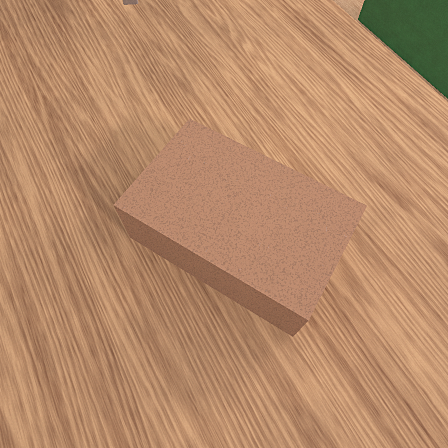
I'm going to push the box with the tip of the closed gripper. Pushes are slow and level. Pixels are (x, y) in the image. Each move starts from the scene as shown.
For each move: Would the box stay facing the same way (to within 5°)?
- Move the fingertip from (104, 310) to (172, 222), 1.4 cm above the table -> No.
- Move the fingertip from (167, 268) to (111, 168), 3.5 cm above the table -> No.
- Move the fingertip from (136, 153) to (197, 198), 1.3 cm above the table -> Yes.
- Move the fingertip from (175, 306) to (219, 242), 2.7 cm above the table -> Yes.
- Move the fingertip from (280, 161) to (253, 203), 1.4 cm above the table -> Yes.
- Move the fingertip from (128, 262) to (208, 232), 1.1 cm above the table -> No.
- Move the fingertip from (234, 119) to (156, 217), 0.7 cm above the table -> No.
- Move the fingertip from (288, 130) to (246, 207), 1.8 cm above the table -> Yes.
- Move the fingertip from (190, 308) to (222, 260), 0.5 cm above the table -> Yes.
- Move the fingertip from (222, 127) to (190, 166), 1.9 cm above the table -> No.
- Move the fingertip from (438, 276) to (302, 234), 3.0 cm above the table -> Yes.
